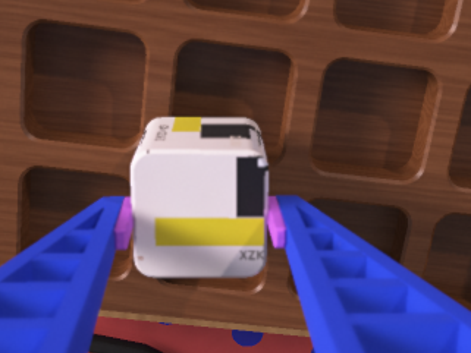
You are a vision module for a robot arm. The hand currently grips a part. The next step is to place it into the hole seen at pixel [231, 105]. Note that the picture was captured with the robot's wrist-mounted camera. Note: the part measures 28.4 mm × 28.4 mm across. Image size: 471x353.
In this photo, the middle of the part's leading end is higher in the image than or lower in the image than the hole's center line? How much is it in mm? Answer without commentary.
Lower, 15.7 mm
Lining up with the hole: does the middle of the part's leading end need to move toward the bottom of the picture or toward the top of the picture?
Up
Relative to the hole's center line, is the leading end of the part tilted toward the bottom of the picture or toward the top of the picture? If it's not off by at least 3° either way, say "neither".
neither
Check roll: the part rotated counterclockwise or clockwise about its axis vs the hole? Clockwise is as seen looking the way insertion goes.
Counterclockwise
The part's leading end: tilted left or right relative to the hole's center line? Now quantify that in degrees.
0°
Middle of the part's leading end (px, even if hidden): (203, 173)
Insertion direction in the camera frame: [-0.03, -0.37, 0.93]
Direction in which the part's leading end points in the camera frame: [-0.02, -0.34, 0.94]
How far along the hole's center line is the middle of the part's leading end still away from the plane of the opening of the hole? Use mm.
Hard to tell when looking along the axis: roughly 3 to 24 mm. A look from the side would settle it.
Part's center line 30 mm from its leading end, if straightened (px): (201, 214)
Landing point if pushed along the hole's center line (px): (203, 166)
